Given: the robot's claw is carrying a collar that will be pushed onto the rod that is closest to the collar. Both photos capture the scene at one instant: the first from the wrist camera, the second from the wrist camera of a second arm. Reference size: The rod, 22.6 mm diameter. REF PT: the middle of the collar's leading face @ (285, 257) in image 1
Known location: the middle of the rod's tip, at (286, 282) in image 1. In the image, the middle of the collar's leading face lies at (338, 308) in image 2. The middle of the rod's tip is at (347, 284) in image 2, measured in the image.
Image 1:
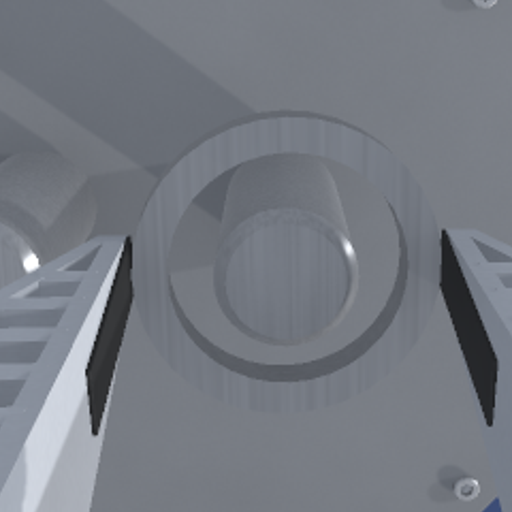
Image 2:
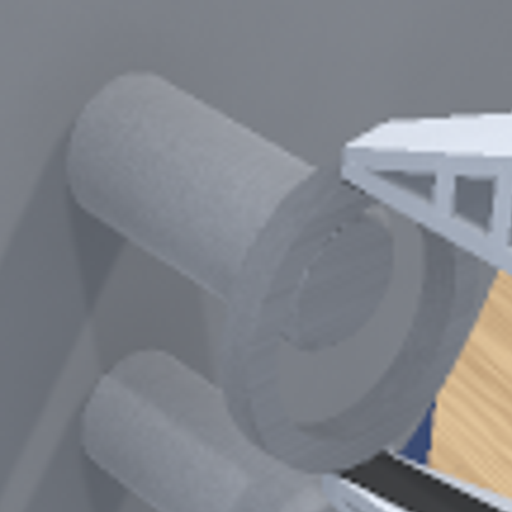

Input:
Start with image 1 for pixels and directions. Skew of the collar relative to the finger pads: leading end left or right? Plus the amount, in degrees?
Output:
4° left
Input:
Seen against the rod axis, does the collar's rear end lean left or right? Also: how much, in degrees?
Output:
4° right
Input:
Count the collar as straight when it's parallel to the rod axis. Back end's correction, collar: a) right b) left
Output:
b
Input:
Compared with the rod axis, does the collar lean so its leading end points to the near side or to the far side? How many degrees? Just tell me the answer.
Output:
0°
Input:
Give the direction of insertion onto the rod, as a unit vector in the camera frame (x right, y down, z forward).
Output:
[-0.03, -0.25, 0.97]
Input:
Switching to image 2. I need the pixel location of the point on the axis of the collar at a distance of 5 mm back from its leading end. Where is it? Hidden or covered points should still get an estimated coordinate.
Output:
(363, 322)
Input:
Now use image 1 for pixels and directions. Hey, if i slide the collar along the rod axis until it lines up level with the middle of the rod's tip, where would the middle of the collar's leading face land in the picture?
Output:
(285, 250)
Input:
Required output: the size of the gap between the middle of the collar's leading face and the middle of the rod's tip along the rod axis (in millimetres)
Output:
4
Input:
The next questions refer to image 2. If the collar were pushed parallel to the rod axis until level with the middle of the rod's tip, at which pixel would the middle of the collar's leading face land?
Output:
(320, 297)
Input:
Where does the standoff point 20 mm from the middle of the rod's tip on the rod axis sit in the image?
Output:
(448, 347)
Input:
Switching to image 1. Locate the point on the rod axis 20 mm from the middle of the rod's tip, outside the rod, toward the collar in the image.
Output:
(288, 332)
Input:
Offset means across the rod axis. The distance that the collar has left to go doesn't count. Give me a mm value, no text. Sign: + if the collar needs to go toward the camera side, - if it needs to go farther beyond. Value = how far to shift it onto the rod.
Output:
-5
